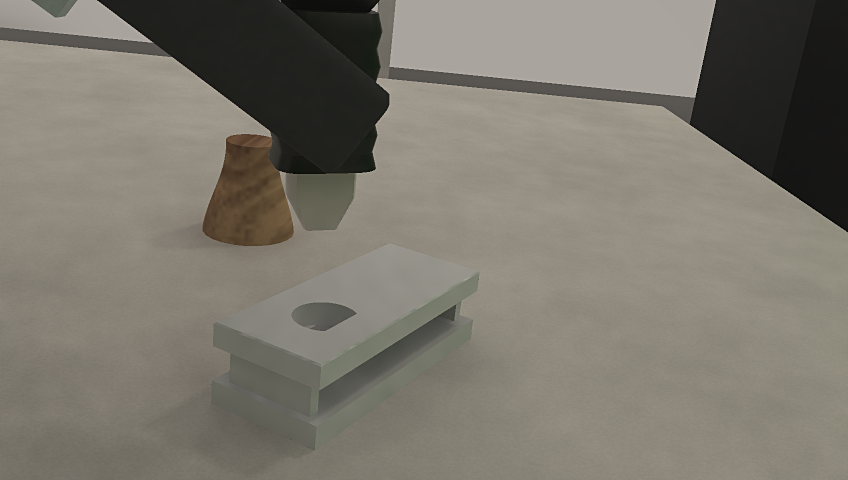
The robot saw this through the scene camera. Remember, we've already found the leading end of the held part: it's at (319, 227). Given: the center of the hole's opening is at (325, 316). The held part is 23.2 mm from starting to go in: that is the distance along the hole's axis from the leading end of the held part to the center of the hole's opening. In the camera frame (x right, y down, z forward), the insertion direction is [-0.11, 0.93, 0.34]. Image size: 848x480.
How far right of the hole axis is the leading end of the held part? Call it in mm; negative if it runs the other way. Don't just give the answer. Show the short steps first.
Tip at (319, 227), hole at (325, 316)
Gap along the axis ≈ 23.2 mm
Pushed straight in, it lands at (312, 320)
Its miss has a component of 12.1 px left
Scale that way ≈ 4.29 px/mm
Offset = 12.1 / 4.29 = 2.8 mm
Final answer: -2.8

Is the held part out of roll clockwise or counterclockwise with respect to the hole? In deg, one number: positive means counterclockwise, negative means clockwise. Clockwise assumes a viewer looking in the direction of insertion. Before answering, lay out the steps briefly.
Across its tip, its midline runs from (302, 228) to (336, 226)
Matched to the hole, that would run from (309, 231) to (329, 223)
So it's rolled about 40° clockwise
Final answer: -40

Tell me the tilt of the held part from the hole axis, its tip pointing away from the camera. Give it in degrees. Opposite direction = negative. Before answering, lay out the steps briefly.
Tip at (319, 227)
30 mm back along its center line: (323, 93)
If it were straight, that would be at (329, 94)
The difference has a component of 0.7 px away from the camera
At about 0.92 px/mm, that's 0.7 / 0.92 = 0.8 mm
Its rear end leans asin(0.8 / 30) = 2° that way, so its tip points towards the camera
Final answer: -2

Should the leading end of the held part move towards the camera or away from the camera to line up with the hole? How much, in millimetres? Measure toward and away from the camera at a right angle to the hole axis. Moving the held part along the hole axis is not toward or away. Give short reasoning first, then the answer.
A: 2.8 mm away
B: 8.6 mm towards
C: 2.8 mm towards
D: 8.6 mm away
Tip at (319, 227), hole at (325, 316)
Gap along the axis ≈ 23.2 mm
Pushed straight in, it lands at (312, 320)
Its miss has a component of 5.1 px towards the camera
Scale that way ≈ 1.84 px/mm
Offset = 5.1 / 1.84 = 2.8 mm
Final answer: A

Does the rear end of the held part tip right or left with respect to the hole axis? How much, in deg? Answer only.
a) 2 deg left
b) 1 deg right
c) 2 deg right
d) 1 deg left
a

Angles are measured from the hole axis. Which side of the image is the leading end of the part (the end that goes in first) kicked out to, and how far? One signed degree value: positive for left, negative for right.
-2°
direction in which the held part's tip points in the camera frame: [-0.06, 0.95, 0.32]
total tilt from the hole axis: 3 deg
